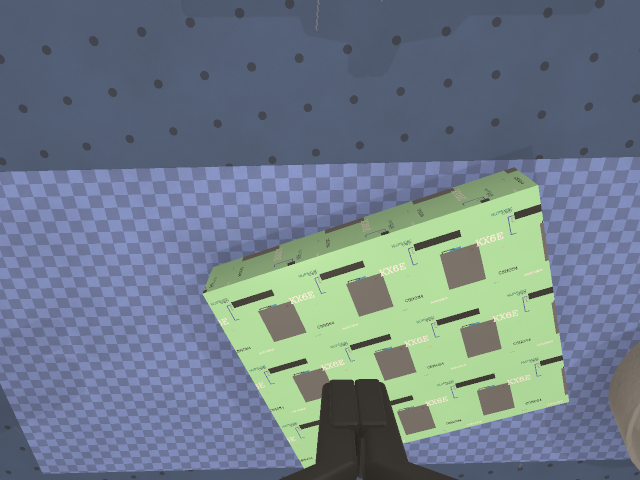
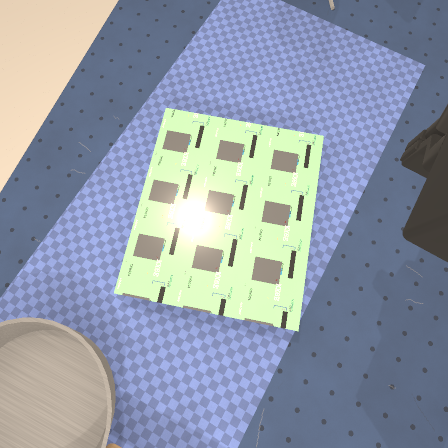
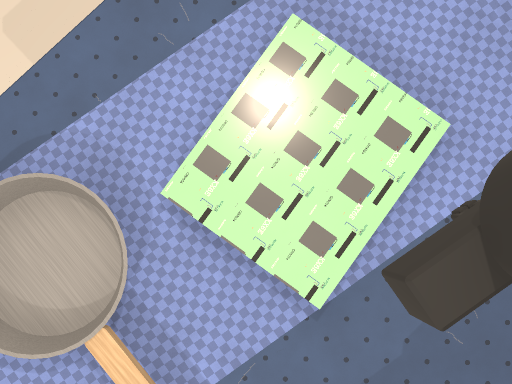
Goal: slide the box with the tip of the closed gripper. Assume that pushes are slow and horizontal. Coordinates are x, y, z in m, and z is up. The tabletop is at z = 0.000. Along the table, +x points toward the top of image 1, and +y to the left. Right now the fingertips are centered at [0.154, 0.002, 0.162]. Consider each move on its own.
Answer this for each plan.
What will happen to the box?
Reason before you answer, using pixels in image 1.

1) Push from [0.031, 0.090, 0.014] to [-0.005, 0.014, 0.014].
Center of mass: [396, 336]
Path: [204, 366] to [314, 402]
Looking along the push, its line passes 0.079 m right of the center of mass.
Pushing on the right turns it counterclockwise.
Answer: It slides, and turns counterclockwise by about 15° (seen from above).

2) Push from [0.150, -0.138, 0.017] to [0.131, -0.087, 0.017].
Center of mass: [396, 336]
Path: [575, 209] to [481, 238]
Looking along the push, its line passes 0.055 m right of the center of mass.
Pushing on the right turns it counterclockwise.
Answer: It slides, and turns counterclockwise by about 10° (seen from above).
